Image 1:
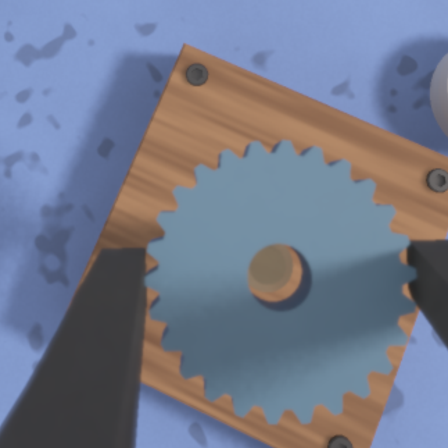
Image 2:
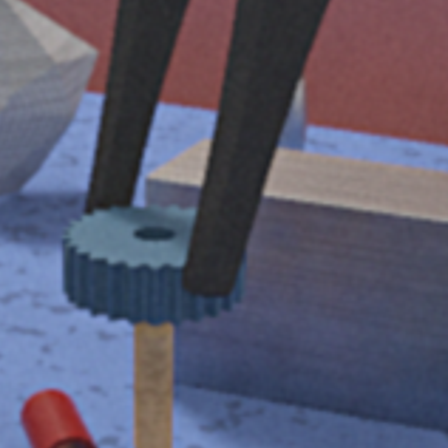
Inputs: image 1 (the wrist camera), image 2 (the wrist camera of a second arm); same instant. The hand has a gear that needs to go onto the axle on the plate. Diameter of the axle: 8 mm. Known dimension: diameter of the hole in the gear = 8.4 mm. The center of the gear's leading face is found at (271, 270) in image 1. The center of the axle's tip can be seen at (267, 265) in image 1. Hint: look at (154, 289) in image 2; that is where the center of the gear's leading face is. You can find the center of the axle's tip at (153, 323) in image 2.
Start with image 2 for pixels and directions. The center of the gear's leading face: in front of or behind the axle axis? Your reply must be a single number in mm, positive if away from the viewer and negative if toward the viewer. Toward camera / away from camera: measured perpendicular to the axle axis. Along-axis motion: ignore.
+0.1
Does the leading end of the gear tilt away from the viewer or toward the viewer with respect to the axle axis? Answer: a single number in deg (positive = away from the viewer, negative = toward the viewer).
0
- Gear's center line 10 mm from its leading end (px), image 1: (278, 276)
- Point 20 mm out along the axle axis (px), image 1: (280, 277)
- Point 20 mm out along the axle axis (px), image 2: (154, 225)
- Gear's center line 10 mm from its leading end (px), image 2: (154, 241)
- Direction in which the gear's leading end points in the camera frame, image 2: [-0.08, 0.95, 0.29]
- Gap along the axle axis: 6.9 mm
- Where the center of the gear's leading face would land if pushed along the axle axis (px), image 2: (153, 322)
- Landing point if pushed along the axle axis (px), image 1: (267, 266)
